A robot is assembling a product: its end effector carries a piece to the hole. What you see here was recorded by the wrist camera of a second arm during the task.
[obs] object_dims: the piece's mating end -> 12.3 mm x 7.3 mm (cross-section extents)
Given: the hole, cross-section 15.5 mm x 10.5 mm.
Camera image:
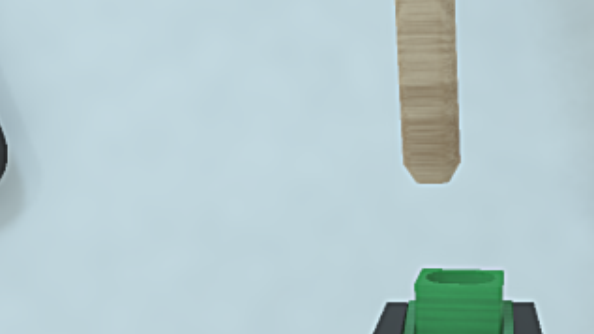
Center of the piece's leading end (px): (432, 181)
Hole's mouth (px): (460, 277)
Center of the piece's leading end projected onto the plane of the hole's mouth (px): (433, 281)
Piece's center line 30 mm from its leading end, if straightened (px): (433, 38)
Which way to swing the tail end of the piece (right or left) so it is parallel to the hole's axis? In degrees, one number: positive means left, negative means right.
-2.5
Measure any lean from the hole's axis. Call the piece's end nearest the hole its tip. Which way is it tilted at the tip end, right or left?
right
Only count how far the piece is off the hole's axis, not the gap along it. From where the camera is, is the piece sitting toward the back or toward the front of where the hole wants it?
front
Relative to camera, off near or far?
Near
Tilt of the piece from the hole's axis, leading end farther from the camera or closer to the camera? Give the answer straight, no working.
Farther
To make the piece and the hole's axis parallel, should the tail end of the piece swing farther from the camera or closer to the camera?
Farther
